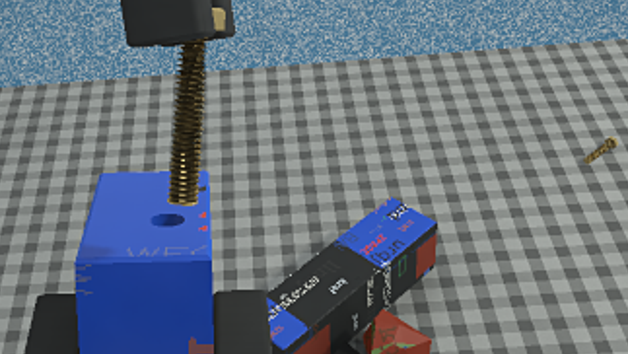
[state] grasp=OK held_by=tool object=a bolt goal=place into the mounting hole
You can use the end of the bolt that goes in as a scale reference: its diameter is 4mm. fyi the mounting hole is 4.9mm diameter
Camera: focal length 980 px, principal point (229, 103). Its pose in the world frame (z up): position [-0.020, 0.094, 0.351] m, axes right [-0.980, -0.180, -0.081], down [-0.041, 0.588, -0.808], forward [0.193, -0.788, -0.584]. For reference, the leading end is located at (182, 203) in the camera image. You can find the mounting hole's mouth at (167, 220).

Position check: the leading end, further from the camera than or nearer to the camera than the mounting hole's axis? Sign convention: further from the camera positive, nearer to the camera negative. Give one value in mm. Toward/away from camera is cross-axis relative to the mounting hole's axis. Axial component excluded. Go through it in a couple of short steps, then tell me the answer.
Leading end at (182, 203), mounting hole at (167, 220)
Gap along the axis ≈ 7.4 mm
Pushed straight in, it lands at (184, 258)
Its miss has a component of 38.7 px nearer to the camera
Scale that way ≈ 3.0 px/mm
Offset = 38.7 / 3.0 = 12.9 mm
Answer: -12.9
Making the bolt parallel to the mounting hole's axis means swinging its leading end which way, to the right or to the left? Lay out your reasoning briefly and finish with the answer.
Leading end at (182, 203)
10 mm back along its center line: (188, 123)
If it were straight, that would be at (180, 126)
The difference has a component of 8.0 px to the right
At about 8.17 px/mm, that's 8.0 / 8.17 = 1.0 mm
Its rear end leans asin(1.0 / 10) = 6° that way, so its leading end points to the left
Answer: right
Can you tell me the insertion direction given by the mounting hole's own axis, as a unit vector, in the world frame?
[0.00, 0.35, -0.93]
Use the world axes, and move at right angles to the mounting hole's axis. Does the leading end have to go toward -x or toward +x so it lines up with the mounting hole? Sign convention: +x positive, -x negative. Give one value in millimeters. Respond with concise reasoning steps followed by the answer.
Move to the right ≈ -2.1 mm, along [-0.97, -0.24, -0.09]
Move further from the camera ≈ 12.9 mm, along [0.26, -0.90, -0.34]
x: -2.1 × -0.97 + 12.9 × 0.26 = 5.4 mm
Answer: +5.4
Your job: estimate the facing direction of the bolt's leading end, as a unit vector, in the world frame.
[0.05, 0.54, -0.84]
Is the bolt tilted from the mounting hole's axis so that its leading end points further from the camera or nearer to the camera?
nearer
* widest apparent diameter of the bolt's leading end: 31 px
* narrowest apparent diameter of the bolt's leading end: 6 px
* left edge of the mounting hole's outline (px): (149, 220)
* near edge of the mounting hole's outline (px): (167, 226)
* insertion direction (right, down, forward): [0.01, 0.96, 0.27]
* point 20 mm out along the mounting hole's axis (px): (162, 80)
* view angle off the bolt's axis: 80°
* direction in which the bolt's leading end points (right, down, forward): [-0.07, 0.99, 0.08]
